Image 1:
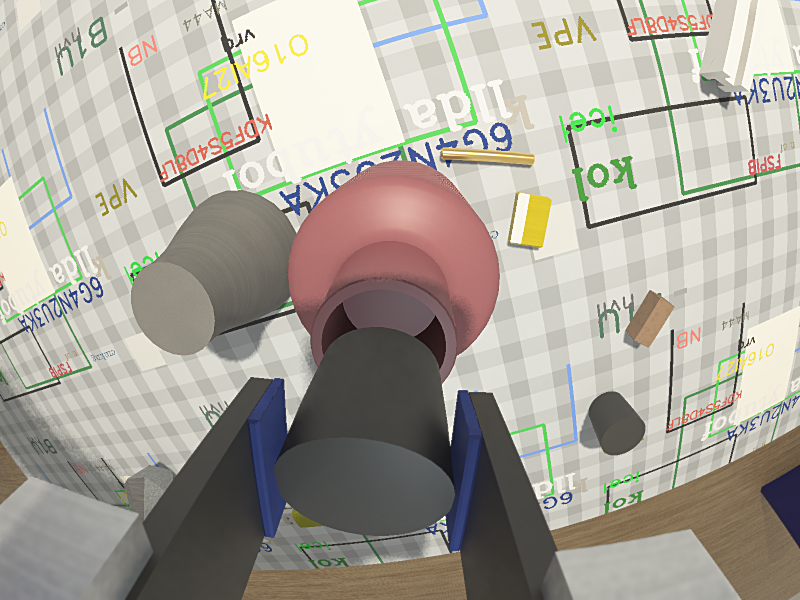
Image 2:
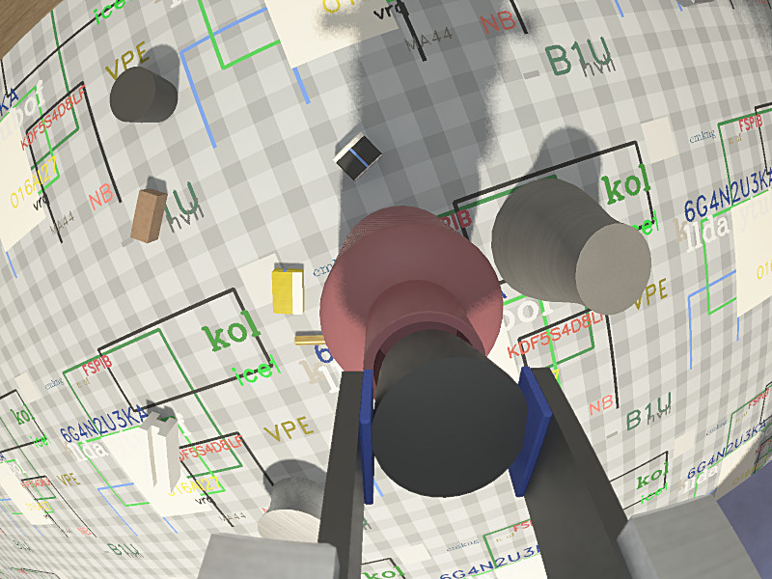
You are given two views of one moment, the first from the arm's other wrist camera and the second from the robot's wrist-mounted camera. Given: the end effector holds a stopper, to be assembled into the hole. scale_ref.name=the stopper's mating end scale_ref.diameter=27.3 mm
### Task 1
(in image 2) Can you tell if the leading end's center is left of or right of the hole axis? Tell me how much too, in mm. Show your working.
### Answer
Leading end at (429, 378), hole at (425, 370)
Gap along the axis ≈ 8.1 mm
Pushed straight in, it lands at (426, 363)
Its miss has a component of 1.8 px right
Scale that way ≈ 3.79 px/mm
Offset = 1.8 / 3.79 = 0.5 mm
Answer: 0.5 mm right
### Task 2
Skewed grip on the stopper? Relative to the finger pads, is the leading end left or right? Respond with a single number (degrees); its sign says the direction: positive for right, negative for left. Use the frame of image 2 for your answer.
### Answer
-2
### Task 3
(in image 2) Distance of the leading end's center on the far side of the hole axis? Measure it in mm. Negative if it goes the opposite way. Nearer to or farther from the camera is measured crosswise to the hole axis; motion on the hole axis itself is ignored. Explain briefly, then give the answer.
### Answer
Image 2: leading end at (429, 378), hole at (425, 370)
Image 1: leading end at (380, 375), hole at (383, 348)
Let g be the gap along the axis, d the offset away from image 2's camera, and s the offset to the right in image 2
s ≈ 0.5 mm
In image 2 it looks 2.2 mm out along the axis: 0.48 g + 0.88 d = 2.2
In image 1 it looks 5.8 mm out along the axis: 0.49 g - 0.82 d + 0.28 s = 5.8
Solving: g = 8.2 mm, d = -2.0 mm
Answer: -2.0
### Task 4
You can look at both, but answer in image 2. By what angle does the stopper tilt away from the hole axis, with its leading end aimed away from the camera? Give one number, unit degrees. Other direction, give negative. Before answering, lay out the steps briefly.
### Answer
If it were straight, the stopper would be seen about 30° from end-on
It's seen about 22° from end-on
Its tail end leans 30 - 22 = 8° closer to the camera, so its leading end points farther from the camera
Answer: 8
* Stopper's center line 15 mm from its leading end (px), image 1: (372, 430)
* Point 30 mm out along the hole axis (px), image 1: (370, 437)
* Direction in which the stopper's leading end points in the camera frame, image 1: [0.06, -0.52, 0.85]
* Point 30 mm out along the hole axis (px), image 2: (441, 438)
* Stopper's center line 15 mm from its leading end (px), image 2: (439, 402)
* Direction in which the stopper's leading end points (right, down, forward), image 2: [-0.04, -0.14, 0.99]
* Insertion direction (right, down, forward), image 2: [-0.02, -0.28, 0.96]
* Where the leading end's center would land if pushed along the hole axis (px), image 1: (382, 356)
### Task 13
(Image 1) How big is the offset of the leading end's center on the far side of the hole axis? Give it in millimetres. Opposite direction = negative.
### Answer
2.0
